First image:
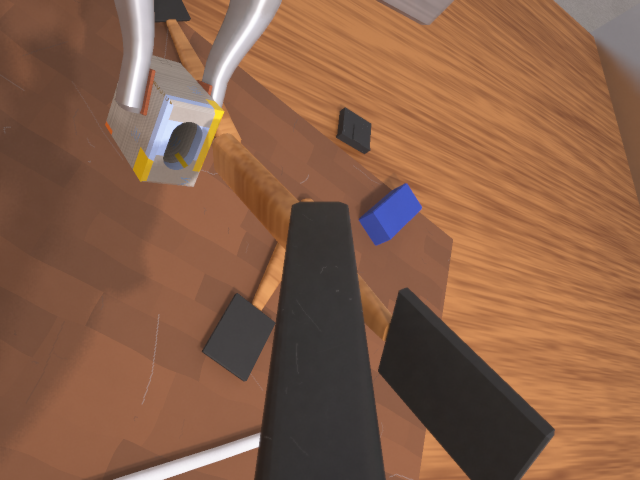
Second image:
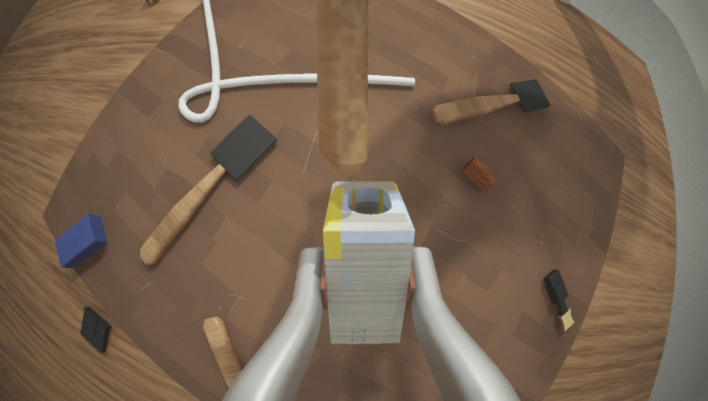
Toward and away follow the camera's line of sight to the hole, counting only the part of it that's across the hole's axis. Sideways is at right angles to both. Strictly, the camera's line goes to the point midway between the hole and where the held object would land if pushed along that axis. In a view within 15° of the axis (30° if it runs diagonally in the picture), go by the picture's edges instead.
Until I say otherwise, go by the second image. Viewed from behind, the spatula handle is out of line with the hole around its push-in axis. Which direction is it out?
Counterclockwise
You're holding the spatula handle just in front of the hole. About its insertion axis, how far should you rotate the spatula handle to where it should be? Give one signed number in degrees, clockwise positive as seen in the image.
+25°
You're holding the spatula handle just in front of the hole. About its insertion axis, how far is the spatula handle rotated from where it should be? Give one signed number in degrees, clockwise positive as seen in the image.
-25°
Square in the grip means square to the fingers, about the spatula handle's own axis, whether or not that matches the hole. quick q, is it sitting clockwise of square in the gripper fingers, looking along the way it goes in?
yes
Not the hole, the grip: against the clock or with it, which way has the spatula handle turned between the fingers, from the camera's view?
with
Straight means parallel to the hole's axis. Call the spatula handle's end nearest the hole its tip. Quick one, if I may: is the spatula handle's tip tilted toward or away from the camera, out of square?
Away
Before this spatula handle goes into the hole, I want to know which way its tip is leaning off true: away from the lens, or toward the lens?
Away from the lens
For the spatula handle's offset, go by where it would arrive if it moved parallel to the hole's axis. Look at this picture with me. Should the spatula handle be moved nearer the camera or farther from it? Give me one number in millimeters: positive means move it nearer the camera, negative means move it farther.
-7 mm
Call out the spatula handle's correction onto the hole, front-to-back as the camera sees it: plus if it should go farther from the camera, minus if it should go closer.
+7 mm
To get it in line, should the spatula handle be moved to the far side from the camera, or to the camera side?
To the far side from the camera, 7 mm.
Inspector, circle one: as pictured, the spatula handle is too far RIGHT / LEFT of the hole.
Left
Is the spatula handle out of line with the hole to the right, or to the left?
left
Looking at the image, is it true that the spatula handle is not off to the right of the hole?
Yes
